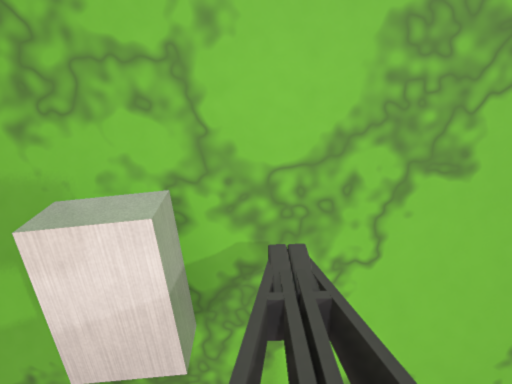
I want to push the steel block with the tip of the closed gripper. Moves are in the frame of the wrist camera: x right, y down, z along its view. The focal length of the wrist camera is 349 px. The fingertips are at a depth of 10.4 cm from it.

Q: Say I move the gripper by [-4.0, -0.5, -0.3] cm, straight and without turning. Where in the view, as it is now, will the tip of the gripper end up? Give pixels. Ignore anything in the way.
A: [147, 240]

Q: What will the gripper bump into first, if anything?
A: The steel block
